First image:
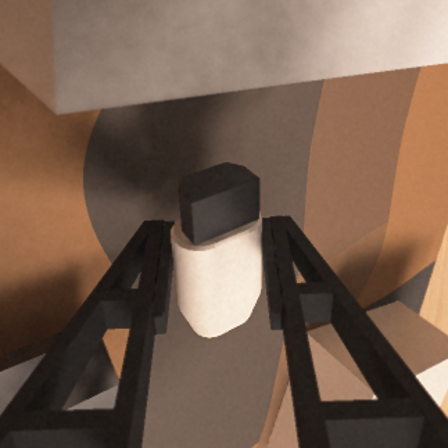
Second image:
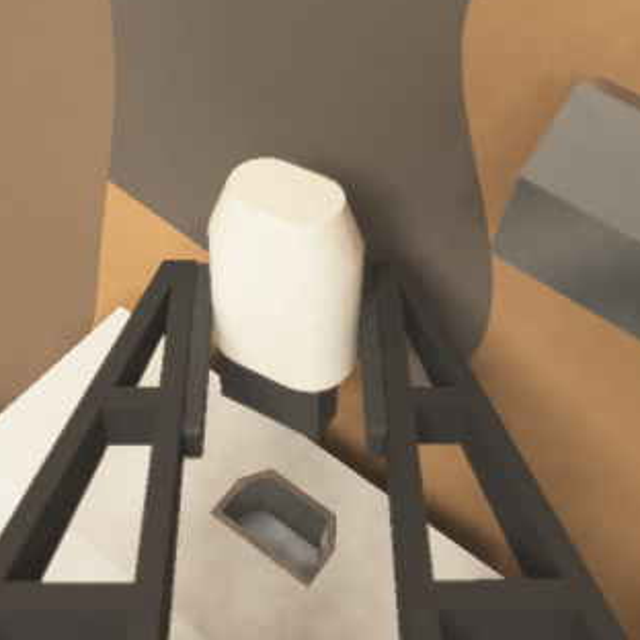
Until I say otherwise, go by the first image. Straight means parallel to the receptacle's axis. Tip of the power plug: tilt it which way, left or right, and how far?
7° to the right
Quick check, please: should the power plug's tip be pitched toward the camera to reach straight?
No
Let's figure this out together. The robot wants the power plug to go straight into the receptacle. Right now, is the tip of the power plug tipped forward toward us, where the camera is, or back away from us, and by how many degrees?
Forward toward us, 6 degrees.
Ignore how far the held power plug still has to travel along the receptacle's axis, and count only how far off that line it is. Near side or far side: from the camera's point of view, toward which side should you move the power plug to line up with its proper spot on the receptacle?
Near side
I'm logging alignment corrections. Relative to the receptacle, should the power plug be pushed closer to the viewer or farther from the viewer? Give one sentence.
It should be pushed closer to the viewer.
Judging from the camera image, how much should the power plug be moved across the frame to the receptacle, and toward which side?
2 mm toward the left
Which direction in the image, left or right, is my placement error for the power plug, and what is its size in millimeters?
Right, 2 mm
